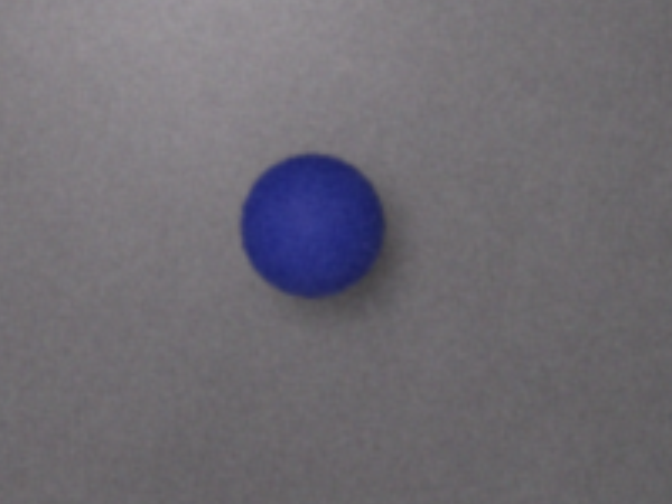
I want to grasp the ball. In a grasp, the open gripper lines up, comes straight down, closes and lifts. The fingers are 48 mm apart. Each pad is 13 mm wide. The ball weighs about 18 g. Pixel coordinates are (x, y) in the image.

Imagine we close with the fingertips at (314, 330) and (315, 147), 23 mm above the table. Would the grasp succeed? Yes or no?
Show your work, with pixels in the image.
Way in: clear.
The fingers overlap it by 15 mm from their tips.
Width at the pads: 36 mm
Once gripped, the pads press on it about 10° from head-on.
Weight: about 18 g
Center of mass: (312, 225), 1 mm horizontally from the middle of where it's gripped
The pads can hold that.
Answer: Yes
